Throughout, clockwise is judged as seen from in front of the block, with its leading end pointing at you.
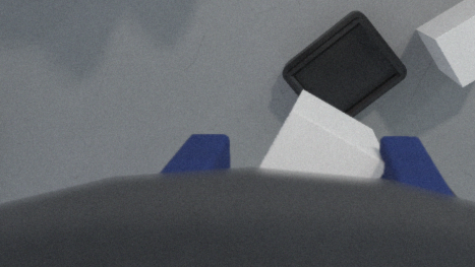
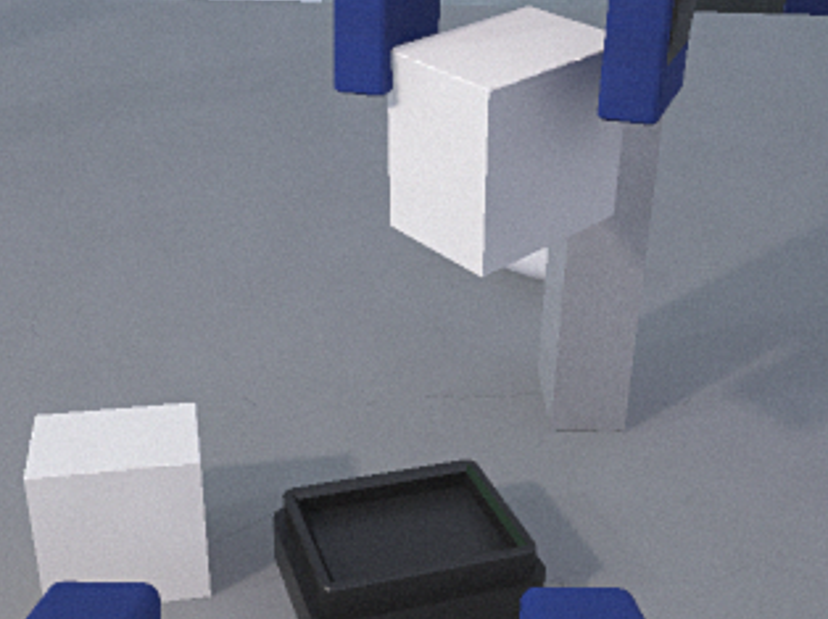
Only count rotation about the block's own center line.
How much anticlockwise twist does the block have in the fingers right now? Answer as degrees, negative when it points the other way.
29

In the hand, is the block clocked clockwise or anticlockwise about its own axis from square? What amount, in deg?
anticlockwise, 29°
